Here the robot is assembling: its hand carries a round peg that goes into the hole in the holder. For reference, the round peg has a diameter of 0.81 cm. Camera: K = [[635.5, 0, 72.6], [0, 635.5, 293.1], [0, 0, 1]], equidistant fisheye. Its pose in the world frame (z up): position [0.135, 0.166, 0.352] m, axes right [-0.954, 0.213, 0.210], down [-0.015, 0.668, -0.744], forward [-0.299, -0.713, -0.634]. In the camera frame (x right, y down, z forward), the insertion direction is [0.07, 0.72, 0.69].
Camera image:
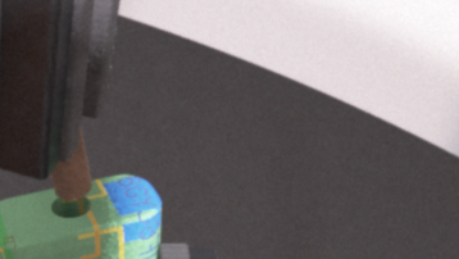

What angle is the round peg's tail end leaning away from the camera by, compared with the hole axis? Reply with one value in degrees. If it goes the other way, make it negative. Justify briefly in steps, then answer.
Tip at (73, 189)
10 mm back along its center line: (65, 152)
If it were straight, that would be at (70, 148)
The difference has a component of 2.7 px towards the camera
At about 2.53 px/mm, that's 2.7 / 2.53 = 1.1 mm
Its tail end leans asin(1.1 / 10) = 6° that way, so its tip points away from the camera
Answer: -6

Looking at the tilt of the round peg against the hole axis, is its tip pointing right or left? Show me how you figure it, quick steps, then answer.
Tip at (73, 189)
10 mm back along its center line: (65, 152)
If it were straight, that would be at (70, 148)
The difference has a component of 5.1 px left
At about 4.96 px/mm, that's 5.1 / 4.96 = 1.0 mm
Its tail end leans asin(1.0 / 10) = 6° that way, so its tip points right
Answer: Right

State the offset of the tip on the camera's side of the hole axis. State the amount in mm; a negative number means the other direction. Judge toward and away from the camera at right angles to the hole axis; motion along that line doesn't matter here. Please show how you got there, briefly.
Tip at (73, 189), hole at (71, 205)
Gap along the axis ≈ 3.0 mm
Pushed straight in, it lands at (74, 200)
Its miss has a component of 4.8 px away from the camera
Scale that way ≈ 2.73 px/mm
Offset = 4.8 / 2.73 = 1.8 mm
Answer: -1.8

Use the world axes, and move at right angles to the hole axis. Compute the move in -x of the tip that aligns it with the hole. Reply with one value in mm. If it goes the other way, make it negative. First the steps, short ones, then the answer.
Move right ≈ -0.8 mm, along [-0.95, 0.16, 0.28]
Move away from the camera ≈ -1.8 mm, along [-0.16, -0.99, 0.05]
x: -0.8 × -0.95 + -1.8 × -0.16 = 1.0 mm
Answer: -1.0

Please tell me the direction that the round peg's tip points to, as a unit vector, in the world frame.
[-0.39, -0.09, -0.91]

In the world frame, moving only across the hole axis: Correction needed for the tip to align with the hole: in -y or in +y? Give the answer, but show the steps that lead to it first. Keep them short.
Move right ≈ -0.8 mm, along [-0.95, 0.16, 0.28]
Move away from the camera ≈ -1.8 mm, along [-0.16, -0.99, 0.05]
y: -0.8 × 0.16 + -1.8 × -0.99 = 1.7 mm
Answer: +y

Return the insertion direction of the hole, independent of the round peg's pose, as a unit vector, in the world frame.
[-0.28, 0.00, -0.96]

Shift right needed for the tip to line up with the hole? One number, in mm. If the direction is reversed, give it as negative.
-0.8
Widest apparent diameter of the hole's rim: 40 px
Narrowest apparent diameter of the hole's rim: 24 px
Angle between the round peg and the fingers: 15°
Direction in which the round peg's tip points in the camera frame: [0.16, 0.63, 0.76]
